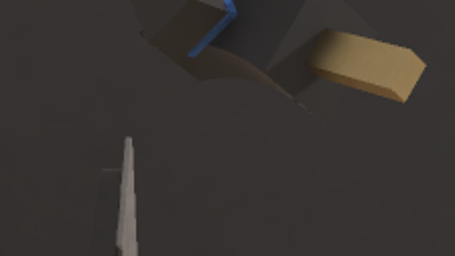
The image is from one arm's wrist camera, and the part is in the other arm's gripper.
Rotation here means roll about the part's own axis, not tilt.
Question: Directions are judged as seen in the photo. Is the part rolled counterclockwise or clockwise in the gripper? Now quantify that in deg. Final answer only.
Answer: clockwise, 15.9°
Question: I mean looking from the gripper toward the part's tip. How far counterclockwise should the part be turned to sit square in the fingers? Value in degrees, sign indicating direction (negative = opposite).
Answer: -15.9
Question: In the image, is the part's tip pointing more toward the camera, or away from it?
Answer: toward
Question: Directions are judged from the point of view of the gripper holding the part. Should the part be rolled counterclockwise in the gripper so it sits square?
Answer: no
